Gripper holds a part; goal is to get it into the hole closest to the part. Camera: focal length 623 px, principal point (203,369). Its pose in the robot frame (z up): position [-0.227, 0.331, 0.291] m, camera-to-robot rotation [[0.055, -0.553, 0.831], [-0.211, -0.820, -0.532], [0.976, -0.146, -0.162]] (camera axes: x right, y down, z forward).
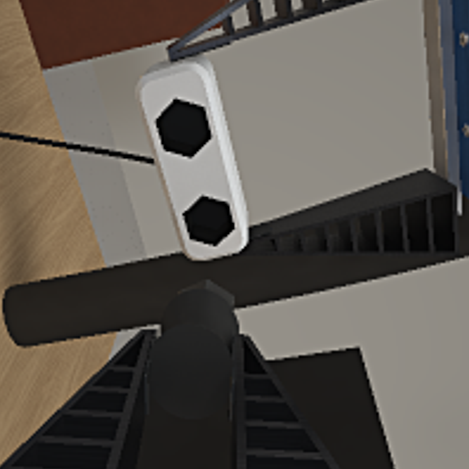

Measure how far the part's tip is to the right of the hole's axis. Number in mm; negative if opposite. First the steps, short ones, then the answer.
Leading end at (205,307), hole at (208,221)
Gap along the axis ≈ 64.0 mm
Pushed straight in, it lands at (212,235)
Its miss has a component of 5.1 px to the right
Scale that way ≈ 2.41 px/mm
Offset = 5.1 / 2.41 = 2.1 mm
=> 2.1
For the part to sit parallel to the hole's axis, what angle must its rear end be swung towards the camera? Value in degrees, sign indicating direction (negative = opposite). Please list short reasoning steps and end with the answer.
Leading end at (205,307)
30 mm back along its center line: (195,352)
If it were straight, that would be at (201,355)
The difference has a component of 1.9 px nearer to the camera
At about 2.9 px/mm, that's 1.9 / 2.9 = 0.7 mm
Its rear end leans asin(0.7 / 30) = 1° that way, so its leading end points further from the camera
=> -1
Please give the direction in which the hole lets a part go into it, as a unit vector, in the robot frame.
[1.00, 0.00, -0.01]
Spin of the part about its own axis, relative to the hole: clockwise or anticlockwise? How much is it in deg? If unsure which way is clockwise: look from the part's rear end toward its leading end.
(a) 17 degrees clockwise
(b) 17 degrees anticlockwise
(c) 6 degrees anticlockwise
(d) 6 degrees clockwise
a
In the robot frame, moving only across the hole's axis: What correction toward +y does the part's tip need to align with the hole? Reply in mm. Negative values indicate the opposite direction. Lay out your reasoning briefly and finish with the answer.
Move to the right ≈ -2.1 mm, along [0.01, -0.30, 0.95]
Move further from the camera ≈ -5.8 mm, along [0.00, -0.95, -0.30]
y: -2.1 × -0.3 + -5.8 × -0.95 = 6.1 mm
=> 6.1
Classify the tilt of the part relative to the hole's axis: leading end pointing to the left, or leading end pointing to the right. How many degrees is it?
4 degrees right
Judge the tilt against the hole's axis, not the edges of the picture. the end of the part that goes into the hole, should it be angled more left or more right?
left
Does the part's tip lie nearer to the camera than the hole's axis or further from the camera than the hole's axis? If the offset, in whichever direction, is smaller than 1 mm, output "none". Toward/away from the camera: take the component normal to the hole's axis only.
further
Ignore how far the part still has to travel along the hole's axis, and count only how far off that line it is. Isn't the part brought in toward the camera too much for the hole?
No
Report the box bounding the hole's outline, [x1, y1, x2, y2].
[183, 196, 234, 245]
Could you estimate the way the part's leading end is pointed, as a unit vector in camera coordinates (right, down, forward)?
[0.11, -0.53, 0.84]
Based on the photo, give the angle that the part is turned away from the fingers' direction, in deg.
4
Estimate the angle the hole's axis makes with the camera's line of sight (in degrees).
20
